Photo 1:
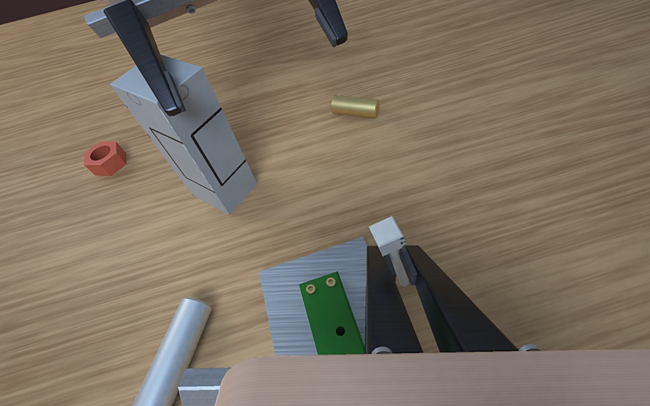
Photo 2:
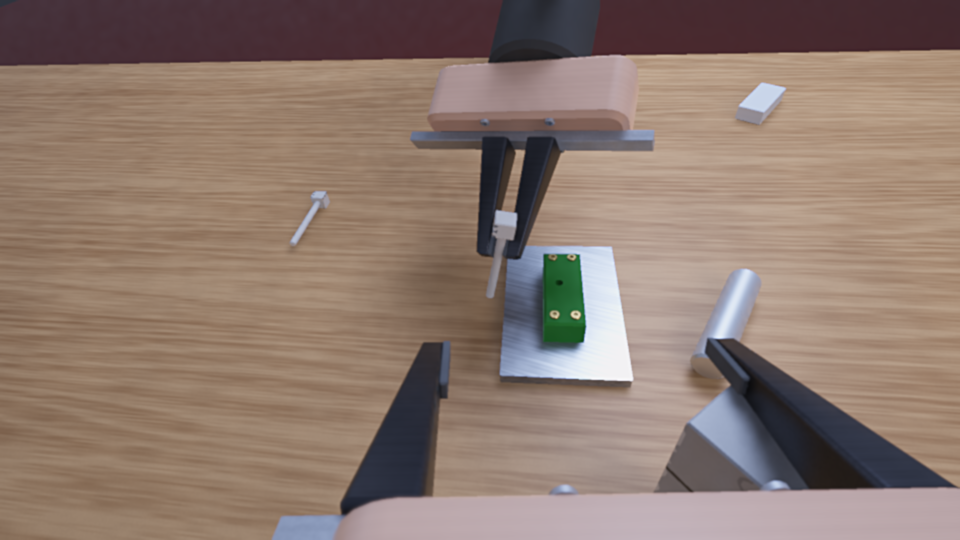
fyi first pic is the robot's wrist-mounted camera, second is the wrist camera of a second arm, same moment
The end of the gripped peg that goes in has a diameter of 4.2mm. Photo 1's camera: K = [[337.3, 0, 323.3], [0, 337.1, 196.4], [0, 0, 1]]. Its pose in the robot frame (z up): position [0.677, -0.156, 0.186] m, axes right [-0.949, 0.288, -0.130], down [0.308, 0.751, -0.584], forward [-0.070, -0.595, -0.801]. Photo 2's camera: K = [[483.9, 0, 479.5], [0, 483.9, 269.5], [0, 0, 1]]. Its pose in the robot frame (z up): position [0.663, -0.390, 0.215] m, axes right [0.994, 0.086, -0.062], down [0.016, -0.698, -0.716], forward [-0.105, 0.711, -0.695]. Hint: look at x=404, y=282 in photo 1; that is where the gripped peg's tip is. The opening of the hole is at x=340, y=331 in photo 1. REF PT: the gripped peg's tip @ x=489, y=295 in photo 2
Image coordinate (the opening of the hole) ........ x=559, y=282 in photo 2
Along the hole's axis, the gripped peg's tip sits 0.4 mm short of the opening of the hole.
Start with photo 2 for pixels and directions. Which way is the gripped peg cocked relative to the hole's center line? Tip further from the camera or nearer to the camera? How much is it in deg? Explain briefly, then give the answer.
If it were straight, the gripped peg would be seen about 43° from end-on
It's seen about 41° from end-on
Its upper end leans 43 - 41 = 2° nearer to the camera, so its tip points further from the camera
Answer: Further, 2°
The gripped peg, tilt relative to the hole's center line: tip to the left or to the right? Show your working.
Tip at x=489, y=295
50 mm back along its center line: x=503, y=227
If it were straight, that would be at x=484, y=223
The difference has a component of 19.5 px to the right
At about 2.13 px/mm, that's 19.5 / 2.13 = 9.2 mm
Its upper end leans asin(9.2 / 50) = 11° that way, so its tip points to the left
Answer: Left
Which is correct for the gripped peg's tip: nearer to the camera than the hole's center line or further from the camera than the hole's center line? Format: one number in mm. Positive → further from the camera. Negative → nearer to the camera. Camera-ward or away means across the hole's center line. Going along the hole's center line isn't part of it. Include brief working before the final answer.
Photo 2: tip at x=489, y=295, hole at x=559, y=282
Photo 1: tip at x=404, y=282, hole at x=340, y=331
Let g be the gap along the axis, d the offset away from photo 2's camera, and s the offset to the right in photo 2
s ≈ -37.8 mm
In photo 2 it looks -10.0 mm out along the axis: 0.7 g + 0.71 d + 0.07 s = -10.0
In photo 1 it looks 10.4 mm out along the axis: 0.26 g - 0.97 d = 10.4
Solving: g = 0.3 mm, d = -10.6 mm
Answer: -10.6
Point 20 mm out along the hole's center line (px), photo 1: x=336, y=318
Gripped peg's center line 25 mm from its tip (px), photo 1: x=397, y=263
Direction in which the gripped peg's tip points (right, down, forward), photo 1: [0.31, 0.54, 0.78]
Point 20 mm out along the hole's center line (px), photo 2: x=561, y=256
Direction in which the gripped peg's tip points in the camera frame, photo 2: [-0.12, 0.68, 0.73]
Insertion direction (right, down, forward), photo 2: [0.06, 0.72, 0.70]
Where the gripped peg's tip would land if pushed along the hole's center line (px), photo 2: x=489, y=296
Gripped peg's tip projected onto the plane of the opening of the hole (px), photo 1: x=404, y=283
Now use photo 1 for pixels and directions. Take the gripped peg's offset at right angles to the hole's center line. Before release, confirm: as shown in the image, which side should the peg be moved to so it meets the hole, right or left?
Left
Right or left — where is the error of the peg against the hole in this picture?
Right
